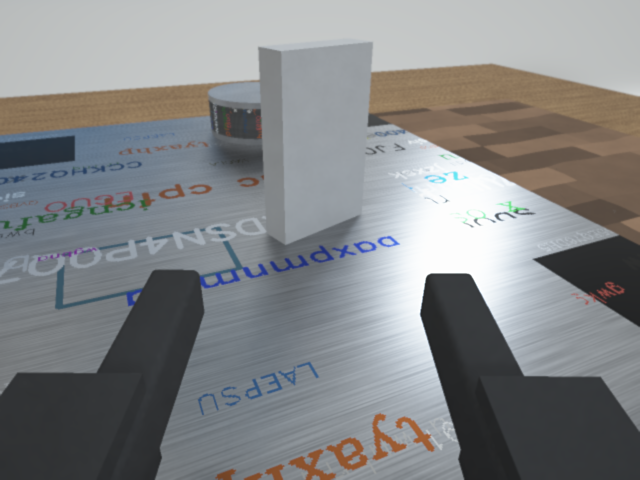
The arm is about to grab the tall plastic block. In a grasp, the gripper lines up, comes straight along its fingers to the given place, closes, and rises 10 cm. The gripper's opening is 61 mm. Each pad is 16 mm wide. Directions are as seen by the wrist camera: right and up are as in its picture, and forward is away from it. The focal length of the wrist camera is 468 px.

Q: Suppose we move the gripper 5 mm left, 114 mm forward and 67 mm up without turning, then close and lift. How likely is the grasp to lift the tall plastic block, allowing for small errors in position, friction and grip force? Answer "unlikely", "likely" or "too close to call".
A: likely

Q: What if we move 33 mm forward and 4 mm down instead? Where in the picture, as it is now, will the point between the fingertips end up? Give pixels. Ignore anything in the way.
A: (314, 293)

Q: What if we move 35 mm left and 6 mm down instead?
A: (185, 313)

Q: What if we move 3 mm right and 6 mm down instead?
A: (324, 313)

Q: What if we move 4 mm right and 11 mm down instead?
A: (326, 331)
